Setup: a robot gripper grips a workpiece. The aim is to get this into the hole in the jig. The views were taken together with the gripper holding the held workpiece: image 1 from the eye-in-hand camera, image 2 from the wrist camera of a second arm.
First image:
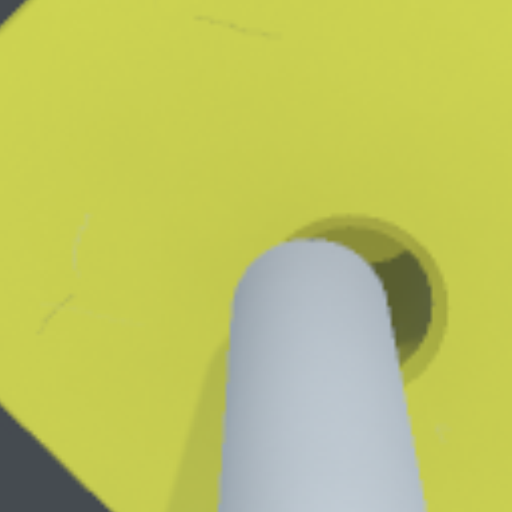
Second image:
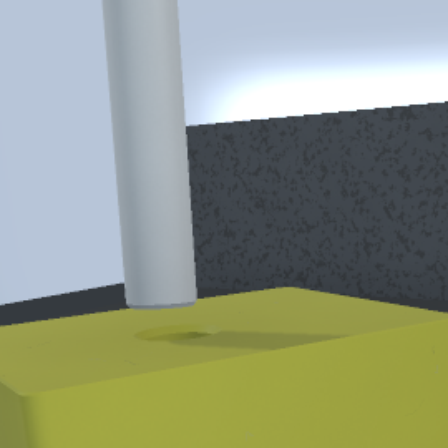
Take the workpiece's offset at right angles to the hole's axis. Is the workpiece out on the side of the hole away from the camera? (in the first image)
No
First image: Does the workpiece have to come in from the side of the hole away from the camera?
No
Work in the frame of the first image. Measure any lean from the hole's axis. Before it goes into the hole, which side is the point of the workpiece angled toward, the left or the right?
It's angled toward the left.
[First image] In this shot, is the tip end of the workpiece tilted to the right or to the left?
It's tilted to the left.
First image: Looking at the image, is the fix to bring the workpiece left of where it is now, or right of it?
The fix is to bring it right.
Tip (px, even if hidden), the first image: (309, 312)
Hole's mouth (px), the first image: (352, 309)
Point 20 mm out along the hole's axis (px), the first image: (344, 371)
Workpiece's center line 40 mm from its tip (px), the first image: (318, 459)
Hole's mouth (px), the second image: (177, 332)
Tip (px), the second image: (162, 306)
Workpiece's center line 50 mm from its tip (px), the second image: (144, 68)
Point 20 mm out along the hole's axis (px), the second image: (169, 243)
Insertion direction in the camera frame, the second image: [0.05, 0.96, 0.26]
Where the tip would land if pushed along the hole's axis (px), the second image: (165, 335)
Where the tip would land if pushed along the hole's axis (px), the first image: (313, 293)
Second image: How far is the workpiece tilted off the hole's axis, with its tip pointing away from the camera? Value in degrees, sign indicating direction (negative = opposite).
-4
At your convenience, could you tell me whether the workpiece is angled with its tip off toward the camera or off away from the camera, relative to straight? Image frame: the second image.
Toward
